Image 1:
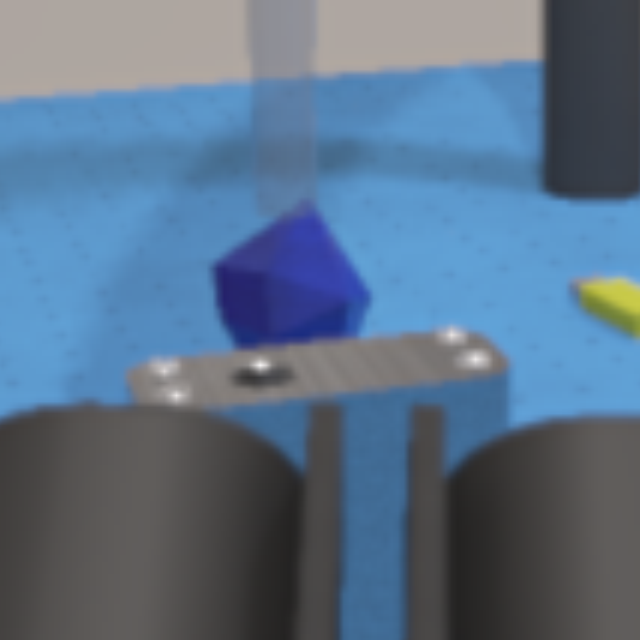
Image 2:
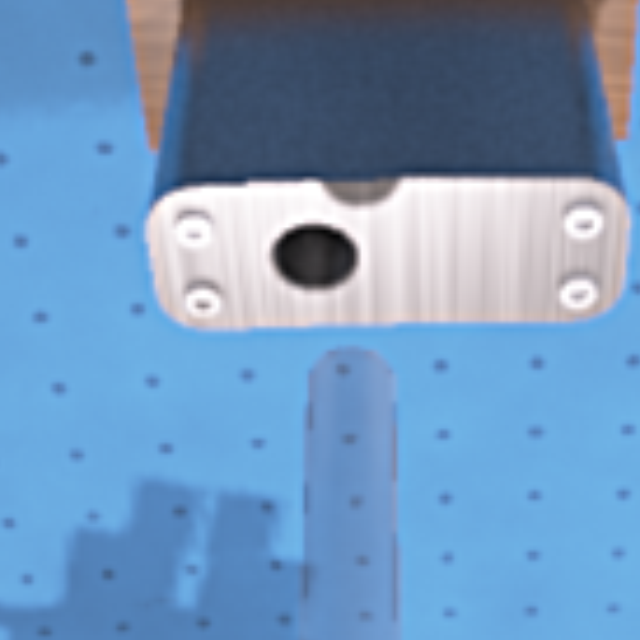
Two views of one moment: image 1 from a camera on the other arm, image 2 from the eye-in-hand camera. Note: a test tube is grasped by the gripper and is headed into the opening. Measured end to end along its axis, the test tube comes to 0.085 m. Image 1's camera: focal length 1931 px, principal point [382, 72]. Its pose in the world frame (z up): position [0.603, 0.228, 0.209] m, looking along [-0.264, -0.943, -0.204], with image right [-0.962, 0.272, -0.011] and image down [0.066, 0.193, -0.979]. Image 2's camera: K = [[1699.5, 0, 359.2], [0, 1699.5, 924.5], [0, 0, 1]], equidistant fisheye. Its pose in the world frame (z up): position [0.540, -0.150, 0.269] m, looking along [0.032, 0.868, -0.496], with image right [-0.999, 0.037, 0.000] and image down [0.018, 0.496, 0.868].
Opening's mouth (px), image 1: [262, 374]
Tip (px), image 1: [285, 211]
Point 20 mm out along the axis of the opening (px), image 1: [258, 239]
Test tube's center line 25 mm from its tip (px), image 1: [281, 36]
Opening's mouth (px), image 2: [314, 257]
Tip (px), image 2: [351, 375]
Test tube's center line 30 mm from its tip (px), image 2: [350, 589]
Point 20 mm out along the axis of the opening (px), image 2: [311, 371]
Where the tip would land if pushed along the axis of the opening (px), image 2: [352, 243]
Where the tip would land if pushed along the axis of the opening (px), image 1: [288, 366]

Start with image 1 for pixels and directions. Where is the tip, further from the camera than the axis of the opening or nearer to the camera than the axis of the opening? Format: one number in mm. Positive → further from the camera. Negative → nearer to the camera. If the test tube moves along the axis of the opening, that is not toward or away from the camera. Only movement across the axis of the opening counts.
2.8

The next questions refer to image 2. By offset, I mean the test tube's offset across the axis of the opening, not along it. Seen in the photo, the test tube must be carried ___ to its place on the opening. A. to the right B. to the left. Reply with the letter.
B

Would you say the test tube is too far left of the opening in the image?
No
